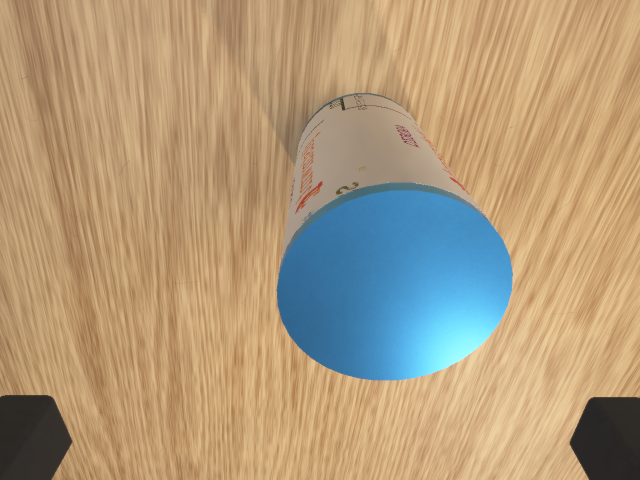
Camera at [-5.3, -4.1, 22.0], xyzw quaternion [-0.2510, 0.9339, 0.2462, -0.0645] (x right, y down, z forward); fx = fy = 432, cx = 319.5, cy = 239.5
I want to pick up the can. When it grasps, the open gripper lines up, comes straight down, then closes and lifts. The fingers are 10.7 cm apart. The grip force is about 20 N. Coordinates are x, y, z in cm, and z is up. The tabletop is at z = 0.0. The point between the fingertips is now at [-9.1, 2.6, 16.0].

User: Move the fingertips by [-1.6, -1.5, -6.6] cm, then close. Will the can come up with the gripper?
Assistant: Yes

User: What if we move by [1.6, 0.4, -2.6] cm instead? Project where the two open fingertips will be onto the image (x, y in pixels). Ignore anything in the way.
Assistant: [50, 319] and [466, 320]

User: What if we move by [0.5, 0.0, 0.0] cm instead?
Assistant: [38, 410] and [558, 412]

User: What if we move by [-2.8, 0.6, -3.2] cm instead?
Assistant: [212, 370] and [576, 371]

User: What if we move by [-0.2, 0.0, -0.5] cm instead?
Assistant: [86, 405] and [573, 406]
